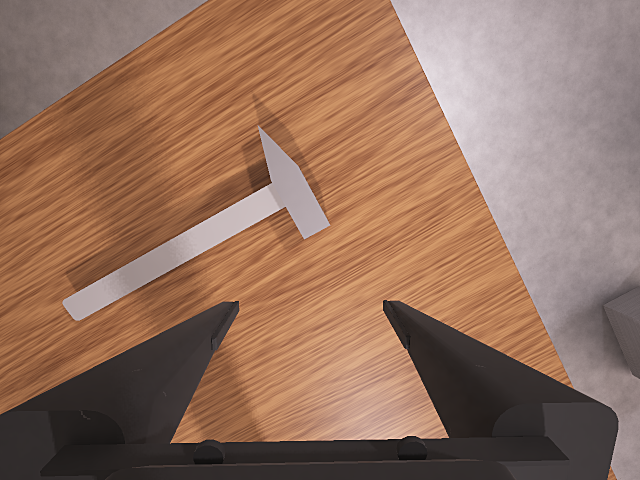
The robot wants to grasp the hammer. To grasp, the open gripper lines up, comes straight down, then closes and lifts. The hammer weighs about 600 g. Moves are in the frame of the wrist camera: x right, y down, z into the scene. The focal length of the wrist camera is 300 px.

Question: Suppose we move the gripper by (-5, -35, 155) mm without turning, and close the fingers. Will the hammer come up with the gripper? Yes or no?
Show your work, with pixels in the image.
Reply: Open fingertips: (276, 234) and (344, 234)
Their height above the table: 19 mm
Way in: clear.
The fingers overlap it by 9 mm from their tips.
They meet a corner or a slope.
That's too steep for friction to hold.
Answer: No

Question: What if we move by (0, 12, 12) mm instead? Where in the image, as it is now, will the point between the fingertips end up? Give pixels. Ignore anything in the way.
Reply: (312, 324)

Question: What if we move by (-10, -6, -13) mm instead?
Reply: (285, 298)

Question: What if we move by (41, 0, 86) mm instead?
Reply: (370, 280)

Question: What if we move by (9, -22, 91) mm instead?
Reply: (326, 250)
